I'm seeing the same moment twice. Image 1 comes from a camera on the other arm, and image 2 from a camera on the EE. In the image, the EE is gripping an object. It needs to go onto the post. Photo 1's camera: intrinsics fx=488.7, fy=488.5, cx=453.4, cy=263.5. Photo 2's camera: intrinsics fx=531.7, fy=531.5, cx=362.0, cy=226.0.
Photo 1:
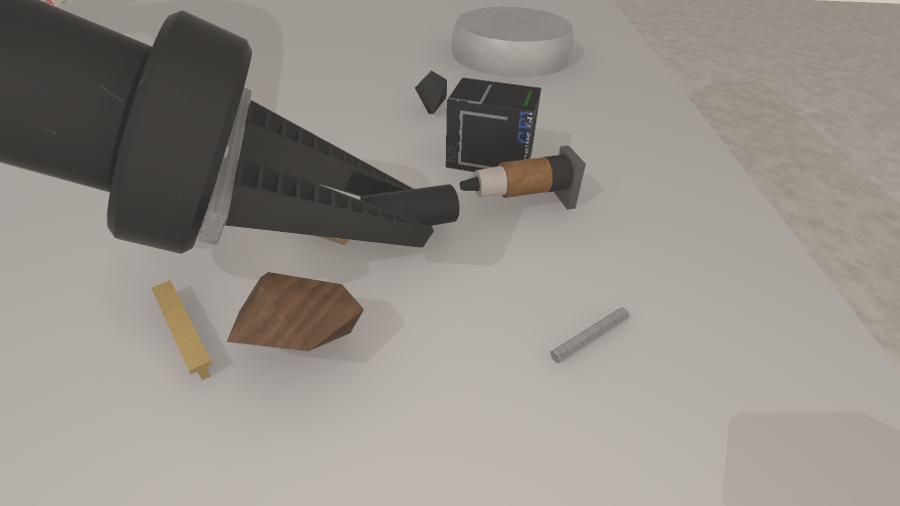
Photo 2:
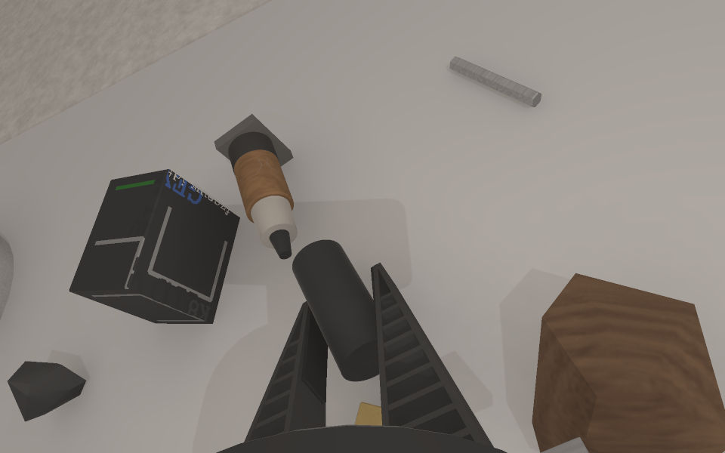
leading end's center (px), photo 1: (451, 203)
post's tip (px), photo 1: (460, 185)
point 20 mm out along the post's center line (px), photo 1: (421, 191)
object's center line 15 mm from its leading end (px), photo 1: (422, 207)
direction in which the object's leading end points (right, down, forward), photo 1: [0.91, -0.19, 0.37]
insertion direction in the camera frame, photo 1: [0.96, -0.16, 0.22]
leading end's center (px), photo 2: (317, 260)
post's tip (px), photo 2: (285, 255)
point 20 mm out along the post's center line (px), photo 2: (301, 302)
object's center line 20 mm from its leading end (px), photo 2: (340, 302)
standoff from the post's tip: 7 mm
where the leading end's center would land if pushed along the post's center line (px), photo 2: (311, 243)
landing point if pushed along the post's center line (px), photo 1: (466, 201)
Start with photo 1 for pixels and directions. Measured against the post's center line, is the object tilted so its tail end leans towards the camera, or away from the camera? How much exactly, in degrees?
9° towards
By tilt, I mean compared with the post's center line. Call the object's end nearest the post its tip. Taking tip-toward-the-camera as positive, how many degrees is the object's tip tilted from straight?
-9 degrees
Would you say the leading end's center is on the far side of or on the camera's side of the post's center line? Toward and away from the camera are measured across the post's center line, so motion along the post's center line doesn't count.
camera's side
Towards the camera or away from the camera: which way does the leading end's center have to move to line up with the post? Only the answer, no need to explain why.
away
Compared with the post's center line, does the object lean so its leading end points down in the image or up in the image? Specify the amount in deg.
1° up
